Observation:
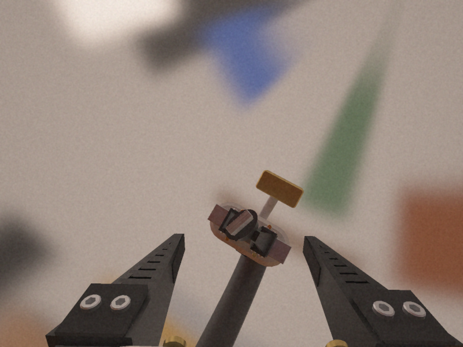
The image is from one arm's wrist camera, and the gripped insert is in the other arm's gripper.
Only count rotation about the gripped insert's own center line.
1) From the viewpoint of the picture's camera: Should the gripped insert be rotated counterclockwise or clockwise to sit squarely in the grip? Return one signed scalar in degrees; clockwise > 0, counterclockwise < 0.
-20

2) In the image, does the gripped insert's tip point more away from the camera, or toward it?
toward

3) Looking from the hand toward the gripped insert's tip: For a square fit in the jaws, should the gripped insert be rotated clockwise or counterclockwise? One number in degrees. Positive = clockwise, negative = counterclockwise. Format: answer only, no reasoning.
+20

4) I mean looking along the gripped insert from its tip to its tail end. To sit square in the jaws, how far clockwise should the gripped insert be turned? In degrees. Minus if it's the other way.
-20

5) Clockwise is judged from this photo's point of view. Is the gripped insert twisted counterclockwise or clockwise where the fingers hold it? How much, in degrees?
clockwise, 20°
